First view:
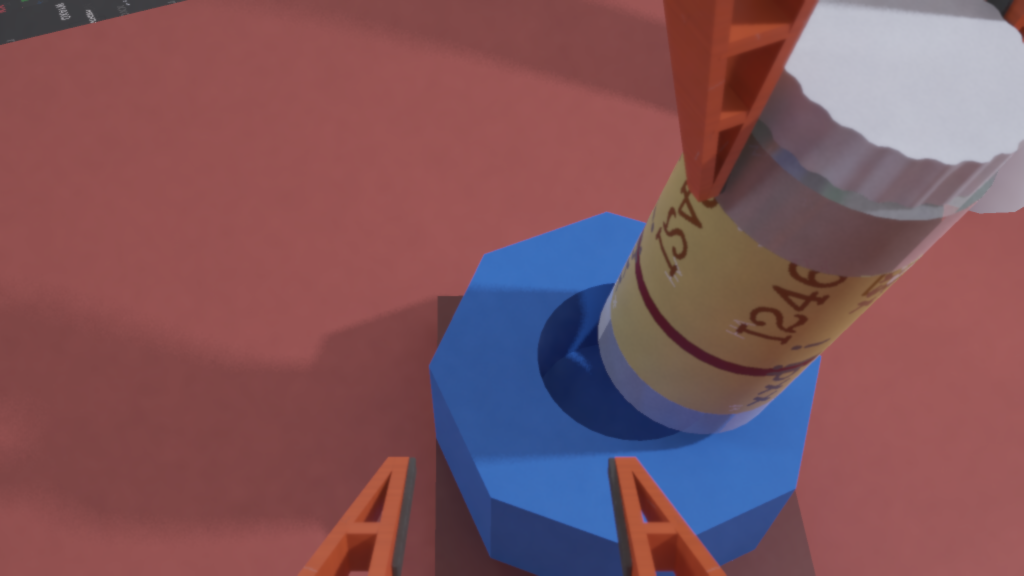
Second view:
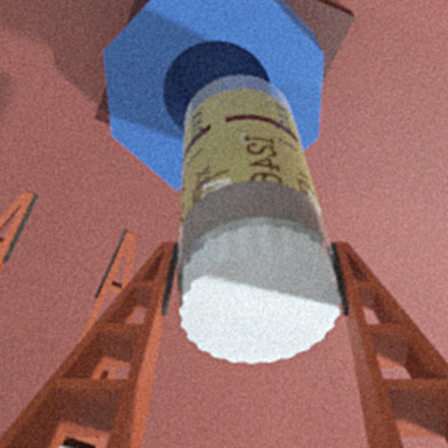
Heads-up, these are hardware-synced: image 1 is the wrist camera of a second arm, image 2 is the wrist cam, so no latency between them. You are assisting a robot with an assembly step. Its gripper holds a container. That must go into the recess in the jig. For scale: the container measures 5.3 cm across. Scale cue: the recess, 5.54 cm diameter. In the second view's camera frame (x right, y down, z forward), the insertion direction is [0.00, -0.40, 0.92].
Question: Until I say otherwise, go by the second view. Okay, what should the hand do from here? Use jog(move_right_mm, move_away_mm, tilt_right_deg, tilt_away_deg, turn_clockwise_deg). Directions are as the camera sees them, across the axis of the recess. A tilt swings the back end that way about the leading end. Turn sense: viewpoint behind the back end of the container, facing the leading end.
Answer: jog(-12.5, -8.7, -6, -8, 0)
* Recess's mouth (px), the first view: (629, 356)
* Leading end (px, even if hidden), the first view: (686, 348)
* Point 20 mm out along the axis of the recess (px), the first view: (638, 319)
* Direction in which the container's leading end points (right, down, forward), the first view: [-0.16, 0.50, 0.85]
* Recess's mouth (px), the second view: (217, 94)
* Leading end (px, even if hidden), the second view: (238, 122)
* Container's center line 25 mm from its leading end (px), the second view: (242, 149)
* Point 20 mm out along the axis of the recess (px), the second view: (214, 107)
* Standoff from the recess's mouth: 12 mm
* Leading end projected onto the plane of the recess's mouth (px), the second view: (239, 113)
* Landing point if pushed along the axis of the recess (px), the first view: (679, 370)
